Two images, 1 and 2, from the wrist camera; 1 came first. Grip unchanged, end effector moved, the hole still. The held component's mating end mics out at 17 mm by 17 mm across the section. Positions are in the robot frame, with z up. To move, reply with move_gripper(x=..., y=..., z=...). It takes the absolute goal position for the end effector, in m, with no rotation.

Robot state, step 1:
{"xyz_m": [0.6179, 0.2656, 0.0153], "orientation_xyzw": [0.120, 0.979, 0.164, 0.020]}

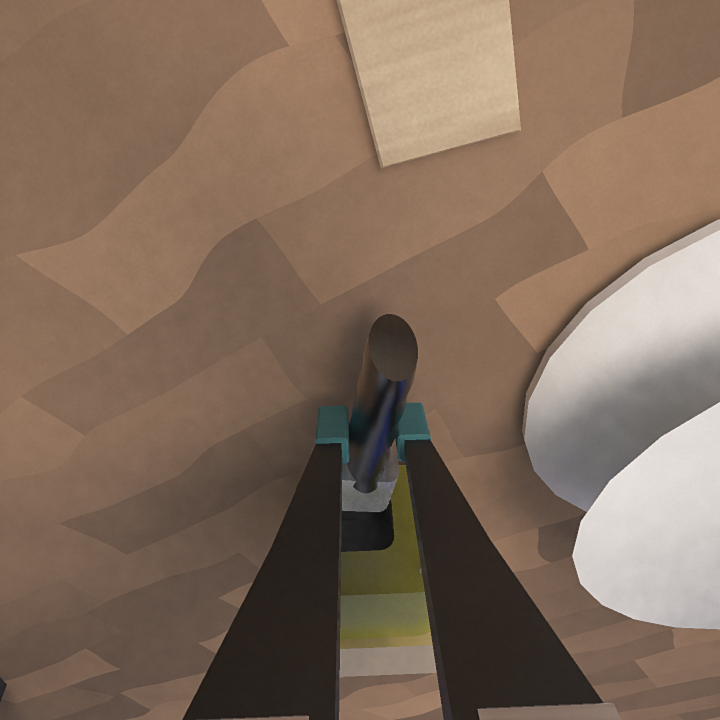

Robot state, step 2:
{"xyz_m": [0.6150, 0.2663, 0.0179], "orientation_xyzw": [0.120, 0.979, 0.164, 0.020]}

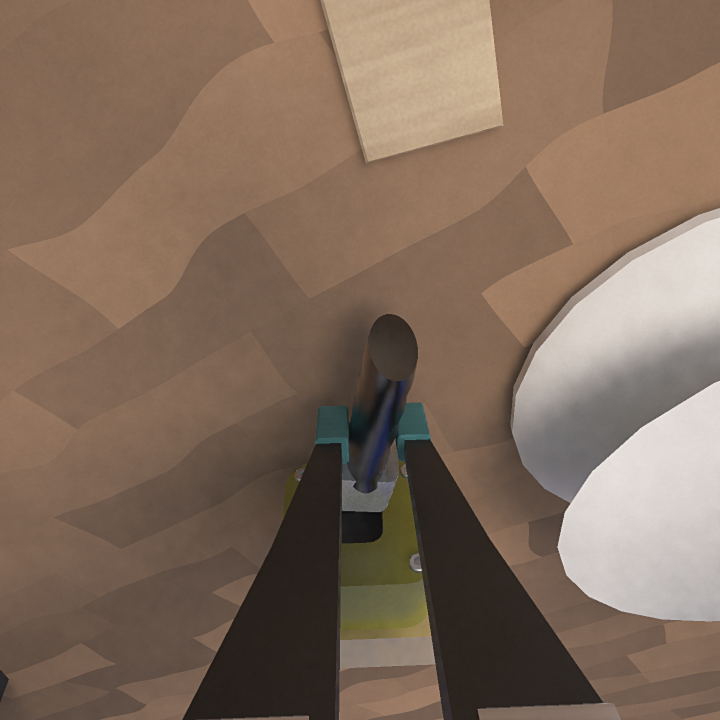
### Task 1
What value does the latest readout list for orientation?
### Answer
[0.120, 0.979, 0.164, 0.020]
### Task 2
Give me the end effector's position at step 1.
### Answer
[0.6179, 0.2656, 0.0153]
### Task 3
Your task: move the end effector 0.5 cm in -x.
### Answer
move_gripper(x=0.6100, y=0.2663, z=0.0179)
